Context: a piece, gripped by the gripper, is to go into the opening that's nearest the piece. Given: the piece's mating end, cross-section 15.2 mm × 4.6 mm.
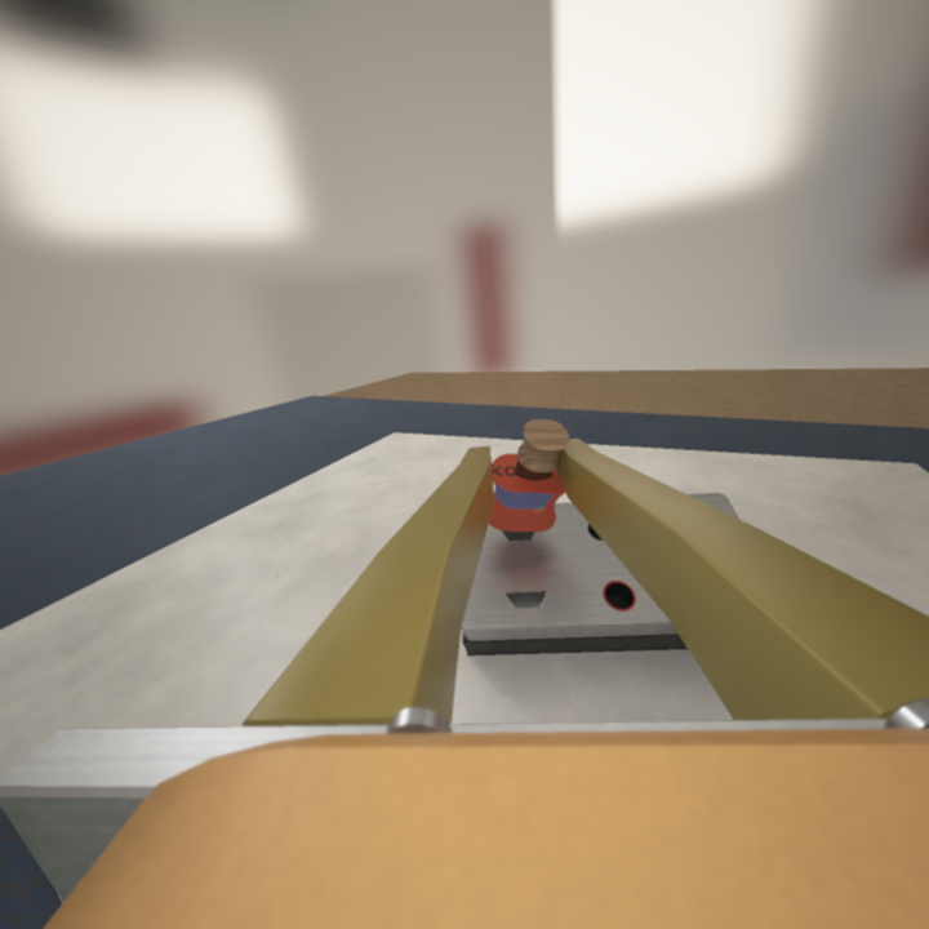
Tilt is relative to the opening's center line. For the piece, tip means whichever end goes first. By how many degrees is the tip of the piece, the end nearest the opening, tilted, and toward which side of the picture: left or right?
11° to the left

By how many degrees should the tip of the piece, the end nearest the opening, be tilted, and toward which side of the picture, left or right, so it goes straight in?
11° to the right

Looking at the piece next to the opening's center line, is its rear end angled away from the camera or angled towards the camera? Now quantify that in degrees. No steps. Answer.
0°

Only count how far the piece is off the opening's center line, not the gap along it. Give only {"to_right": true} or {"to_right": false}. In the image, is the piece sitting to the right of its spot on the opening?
{"to_right": false}
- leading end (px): [514, 527]
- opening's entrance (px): [519, 534]
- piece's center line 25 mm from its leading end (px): [524, 497]
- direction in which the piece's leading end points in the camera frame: [-0.07, 0.63, 0.77]
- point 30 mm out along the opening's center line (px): [519, 499]
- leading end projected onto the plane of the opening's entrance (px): [514, 535]
